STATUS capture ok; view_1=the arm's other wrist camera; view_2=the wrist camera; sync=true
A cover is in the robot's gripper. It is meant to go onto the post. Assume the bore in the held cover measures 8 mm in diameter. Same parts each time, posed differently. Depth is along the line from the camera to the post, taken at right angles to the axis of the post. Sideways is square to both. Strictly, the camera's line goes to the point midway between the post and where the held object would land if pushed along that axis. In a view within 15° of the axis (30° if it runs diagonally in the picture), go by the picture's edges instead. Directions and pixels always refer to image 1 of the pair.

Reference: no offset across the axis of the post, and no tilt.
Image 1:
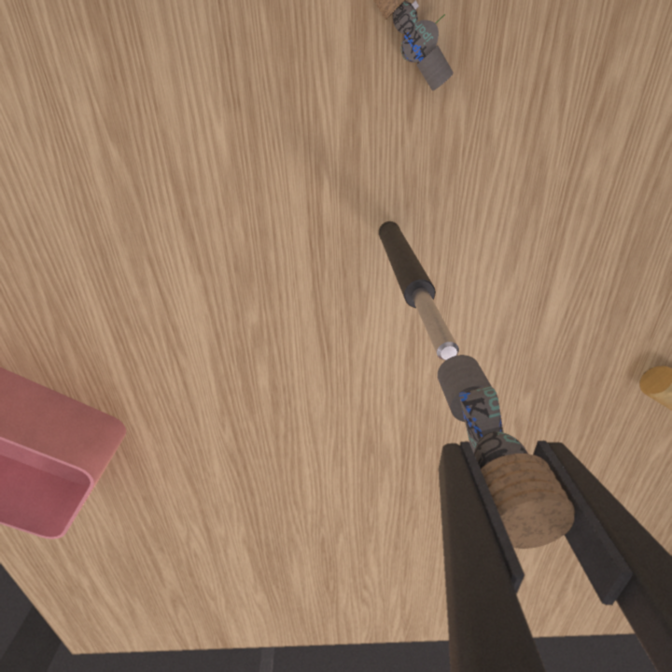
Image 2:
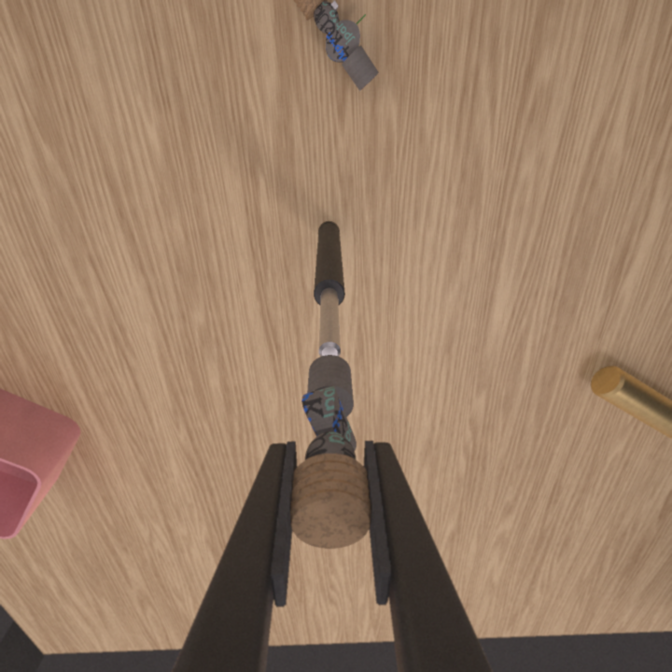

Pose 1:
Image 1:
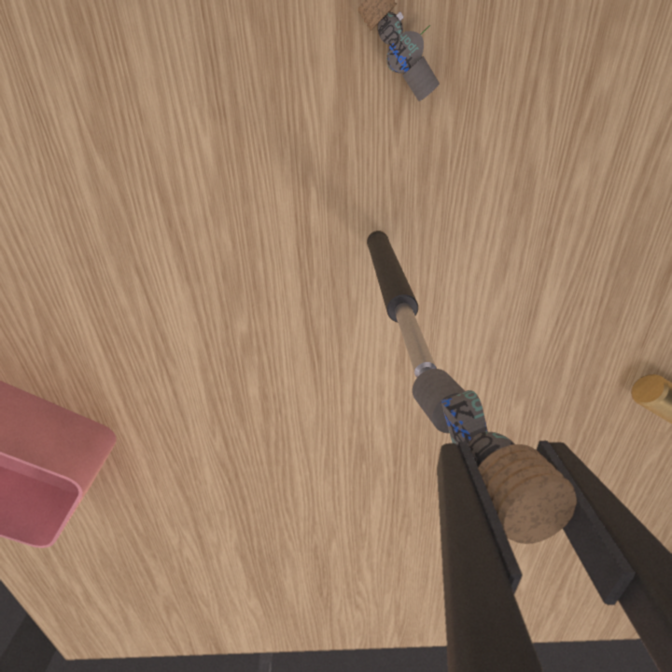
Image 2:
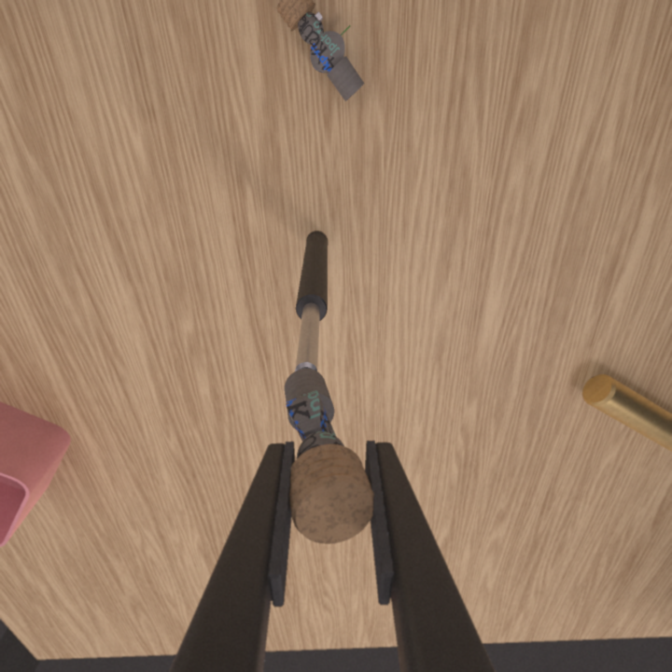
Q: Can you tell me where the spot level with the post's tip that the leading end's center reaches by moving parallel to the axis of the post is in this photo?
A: [426, 373]

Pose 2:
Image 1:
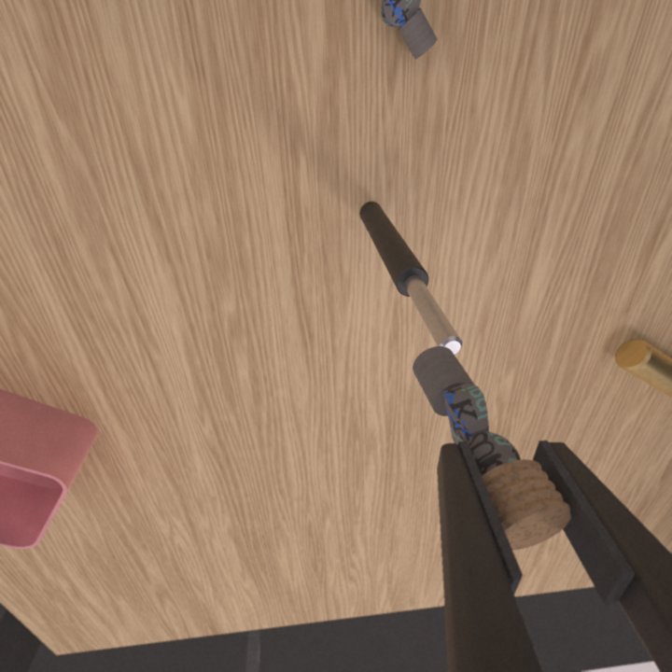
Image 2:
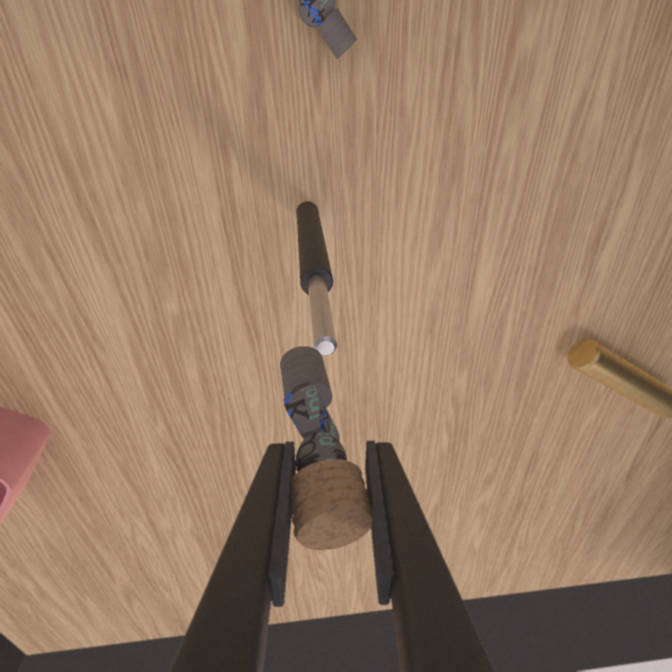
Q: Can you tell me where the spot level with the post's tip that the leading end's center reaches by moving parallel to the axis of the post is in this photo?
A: [427, 352]

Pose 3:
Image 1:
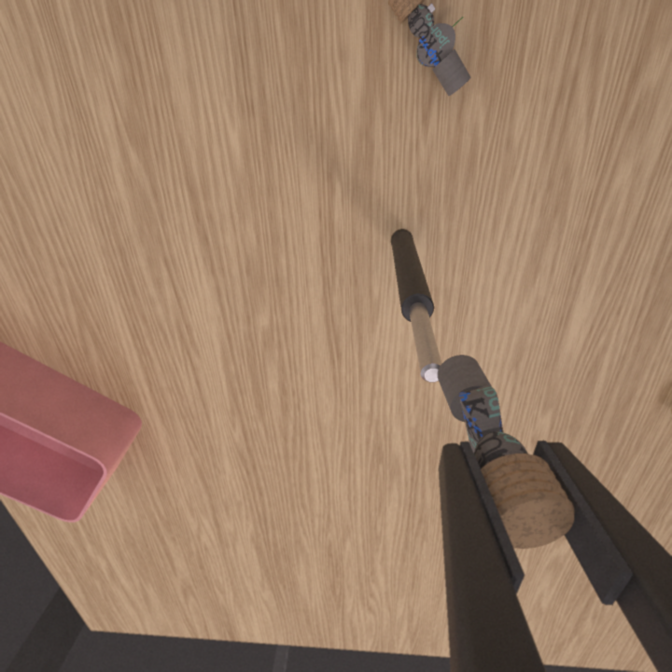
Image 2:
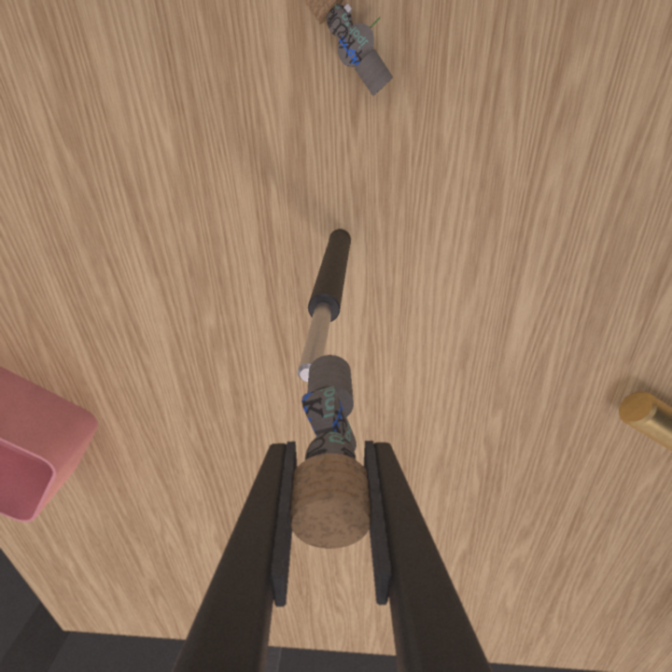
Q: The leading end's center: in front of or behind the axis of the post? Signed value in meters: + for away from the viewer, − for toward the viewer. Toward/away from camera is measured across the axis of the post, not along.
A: -0.0004
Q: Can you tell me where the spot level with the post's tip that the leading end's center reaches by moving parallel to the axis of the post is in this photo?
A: [456, 368]

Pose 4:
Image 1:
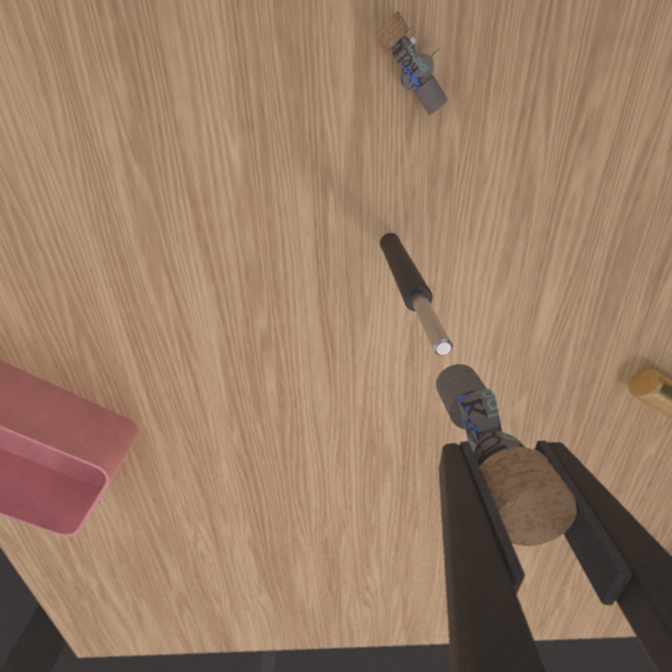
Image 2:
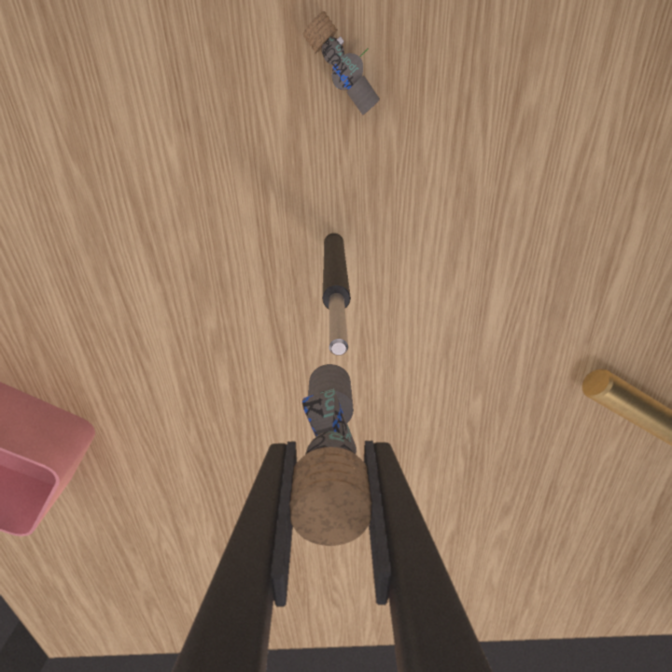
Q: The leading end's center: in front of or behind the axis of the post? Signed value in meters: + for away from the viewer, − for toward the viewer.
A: -0.0048
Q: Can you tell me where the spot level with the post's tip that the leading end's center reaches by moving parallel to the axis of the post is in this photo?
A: [435, 340]

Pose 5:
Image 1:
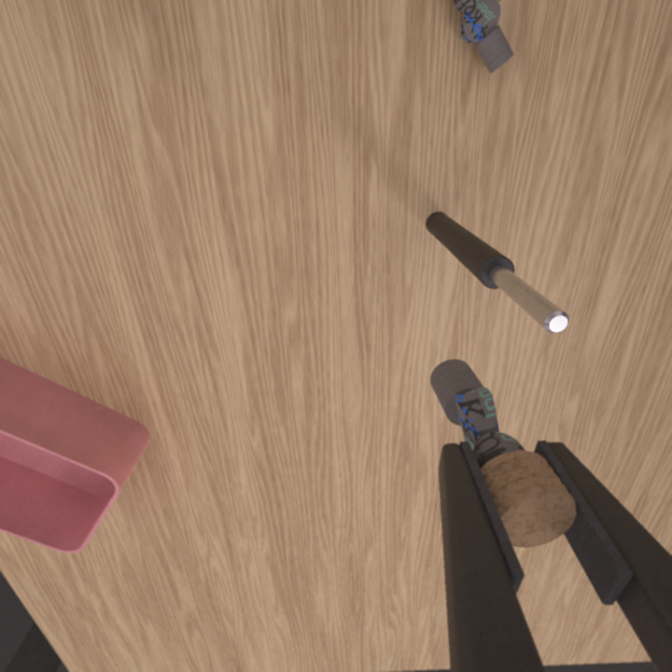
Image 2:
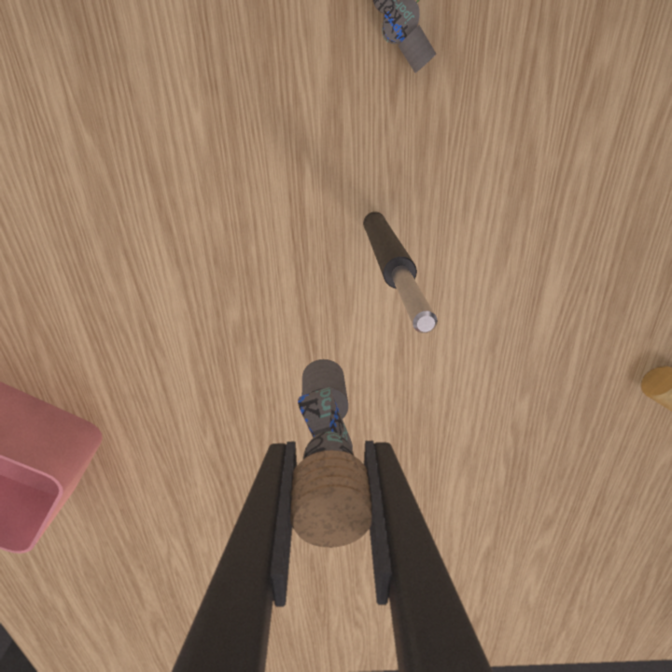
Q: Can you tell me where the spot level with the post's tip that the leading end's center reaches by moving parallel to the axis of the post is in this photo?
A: [448, 372]
